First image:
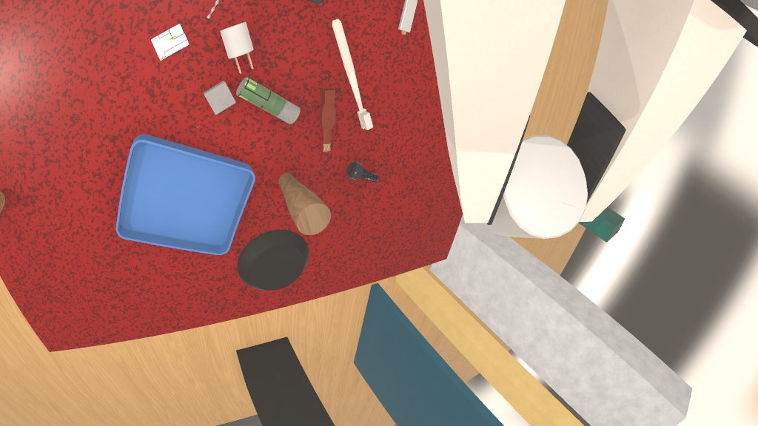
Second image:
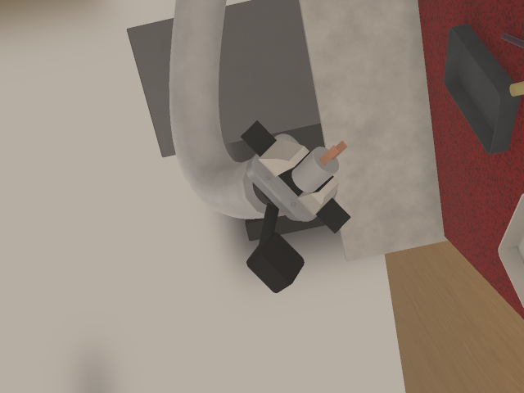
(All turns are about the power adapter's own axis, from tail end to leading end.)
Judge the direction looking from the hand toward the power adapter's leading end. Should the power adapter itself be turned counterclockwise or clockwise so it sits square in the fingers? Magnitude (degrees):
Clockwise, 13°
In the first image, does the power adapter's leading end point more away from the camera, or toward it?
Away
